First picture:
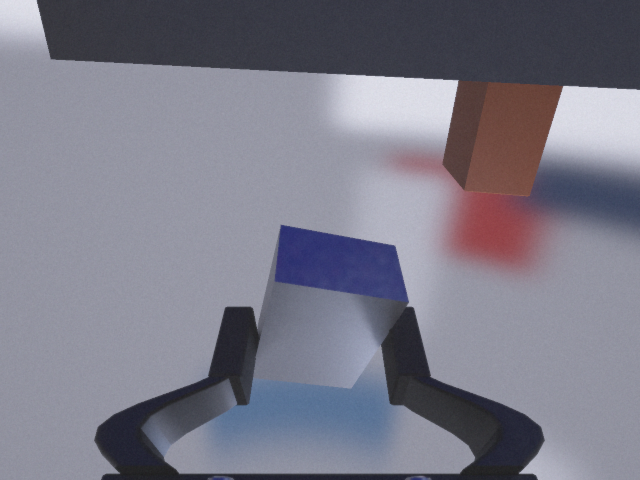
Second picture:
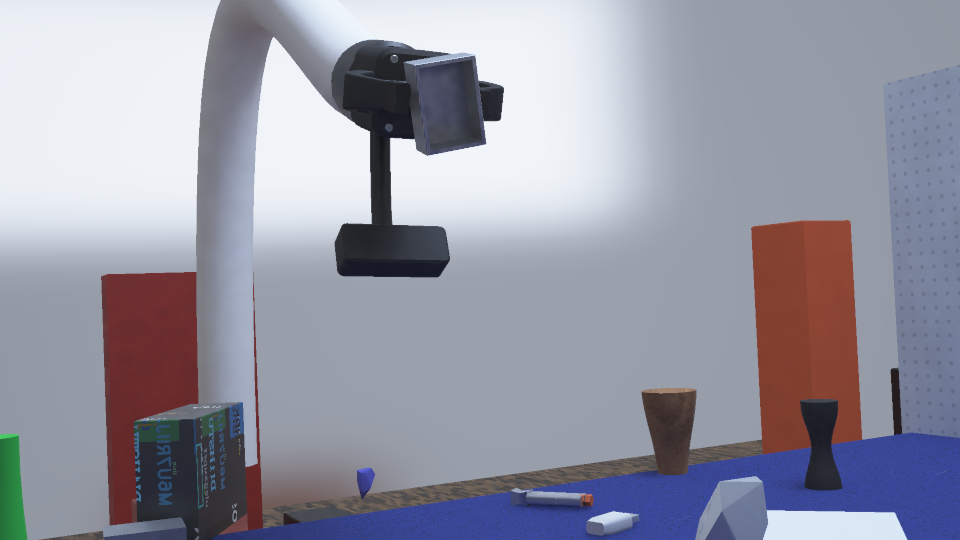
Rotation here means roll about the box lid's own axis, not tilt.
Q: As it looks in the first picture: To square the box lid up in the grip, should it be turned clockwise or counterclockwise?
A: Counterclockwise
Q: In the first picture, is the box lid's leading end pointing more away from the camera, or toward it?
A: Away
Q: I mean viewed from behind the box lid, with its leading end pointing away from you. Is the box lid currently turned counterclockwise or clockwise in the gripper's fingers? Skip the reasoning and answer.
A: Clockwise
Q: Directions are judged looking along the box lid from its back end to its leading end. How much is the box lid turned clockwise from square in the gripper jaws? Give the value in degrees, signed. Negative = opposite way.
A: 14
